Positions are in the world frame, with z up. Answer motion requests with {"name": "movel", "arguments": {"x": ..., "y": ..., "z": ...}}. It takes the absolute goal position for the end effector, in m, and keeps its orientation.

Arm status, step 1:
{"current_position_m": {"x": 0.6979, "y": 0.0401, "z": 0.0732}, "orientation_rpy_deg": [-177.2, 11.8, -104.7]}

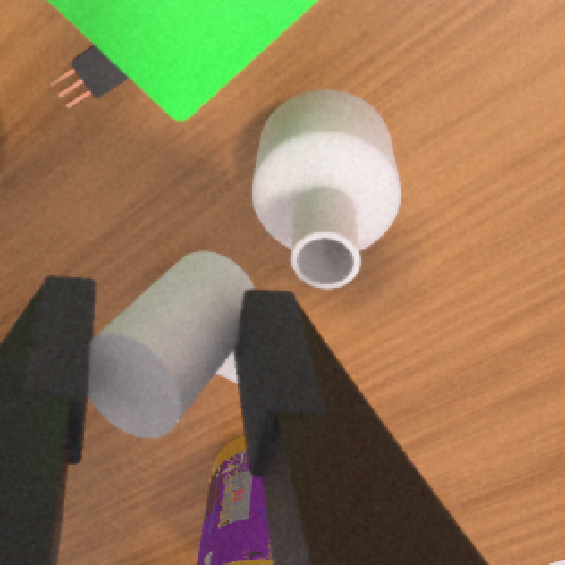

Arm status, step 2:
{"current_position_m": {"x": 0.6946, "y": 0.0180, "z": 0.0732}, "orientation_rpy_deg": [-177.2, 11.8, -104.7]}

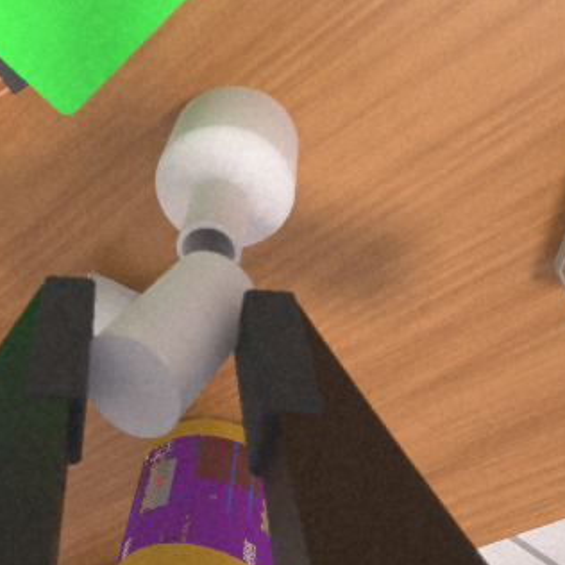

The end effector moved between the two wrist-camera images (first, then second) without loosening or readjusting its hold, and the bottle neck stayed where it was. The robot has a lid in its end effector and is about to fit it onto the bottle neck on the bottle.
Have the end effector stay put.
{"name": "movel", "arguments": {"x": 0.6946, "y": 0.0180, "z": 0.0732}}

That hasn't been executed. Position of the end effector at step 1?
{"x": 0.6979, "y": 0.0401, "z": 0.0732}

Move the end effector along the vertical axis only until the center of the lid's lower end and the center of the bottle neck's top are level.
{"name": "movel", "arguments": {"x": 0.6946, "y": 0.0180, "z": 0.0627}}

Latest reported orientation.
[-177.2, 11.8, -104.7]
